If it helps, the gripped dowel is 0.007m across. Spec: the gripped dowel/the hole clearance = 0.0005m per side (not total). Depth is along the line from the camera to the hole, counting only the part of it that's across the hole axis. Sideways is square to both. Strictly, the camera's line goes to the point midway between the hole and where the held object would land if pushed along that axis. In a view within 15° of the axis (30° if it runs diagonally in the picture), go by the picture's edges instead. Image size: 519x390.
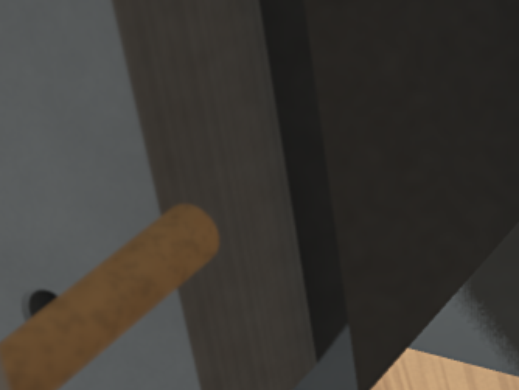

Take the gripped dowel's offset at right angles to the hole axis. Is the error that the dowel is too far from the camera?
No
